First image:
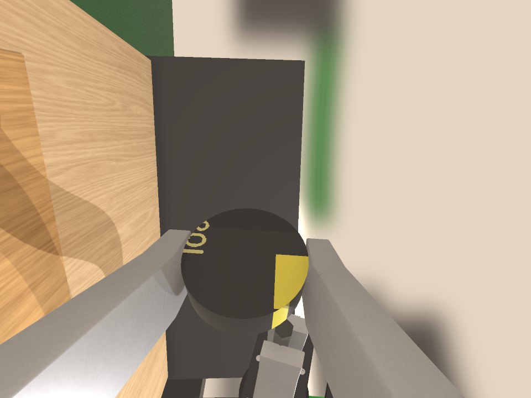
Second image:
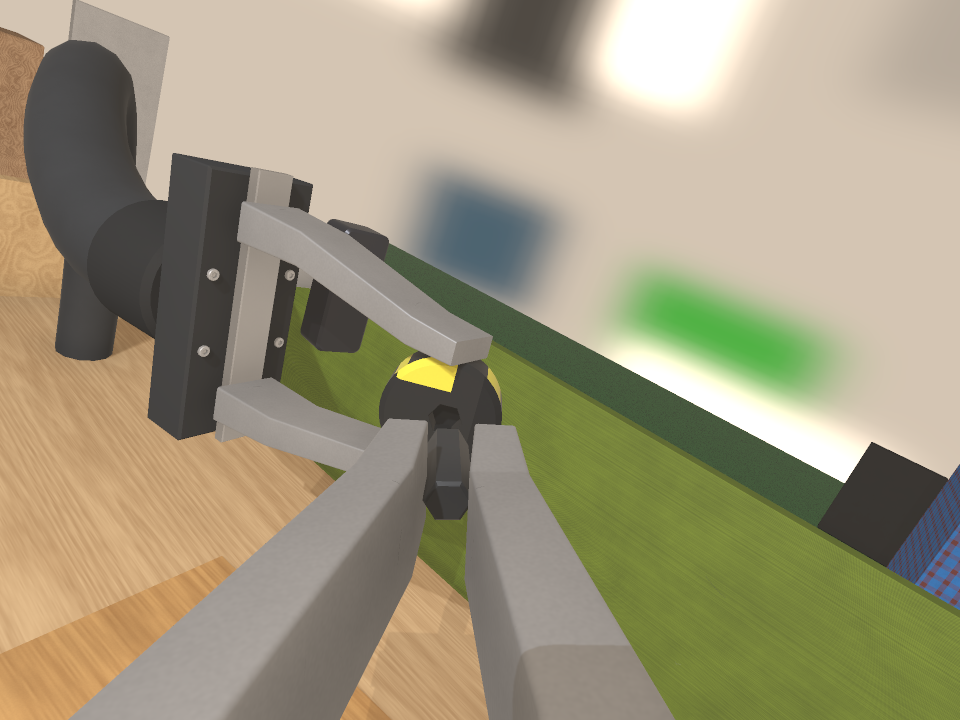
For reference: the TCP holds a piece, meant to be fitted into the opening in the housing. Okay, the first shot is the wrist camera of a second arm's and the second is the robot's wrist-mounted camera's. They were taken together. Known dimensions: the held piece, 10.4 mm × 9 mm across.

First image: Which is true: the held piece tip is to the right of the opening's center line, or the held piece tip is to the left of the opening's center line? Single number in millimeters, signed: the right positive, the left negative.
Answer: 19
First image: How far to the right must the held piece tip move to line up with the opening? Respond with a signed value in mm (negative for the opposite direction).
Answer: -19
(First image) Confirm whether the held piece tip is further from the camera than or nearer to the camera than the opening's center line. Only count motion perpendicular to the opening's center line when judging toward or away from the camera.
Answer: Further
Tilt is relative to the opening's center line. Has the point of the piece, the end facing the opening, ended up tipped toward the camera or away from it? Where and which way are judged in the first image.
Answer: Toward the camera
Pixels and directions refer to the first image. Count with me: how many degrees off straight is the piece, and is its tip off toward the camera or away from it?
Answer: 5.8 degrees, toward the camera.
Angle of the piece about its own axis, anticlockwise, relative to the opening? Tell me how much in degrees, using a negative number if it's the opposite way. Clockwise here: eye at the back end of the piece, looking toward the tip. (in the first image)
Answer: 12.1
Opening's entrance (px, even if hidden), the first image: [246, 274]
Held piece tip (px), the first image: [284, 327]
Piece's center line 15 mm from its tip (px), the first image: [282, 335]
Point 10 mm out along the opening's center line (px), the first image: [247, 286]
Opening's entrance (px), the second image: [445, 420]
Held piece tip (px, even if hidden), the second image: [447, 444]
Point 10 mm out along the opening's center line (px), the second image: [442, 431]
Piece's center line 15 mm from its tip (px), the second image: [447, 474]
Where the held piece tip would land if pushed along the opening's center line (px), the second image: [462, 372]
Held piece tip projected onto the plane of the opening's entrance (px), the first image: [294, 273]
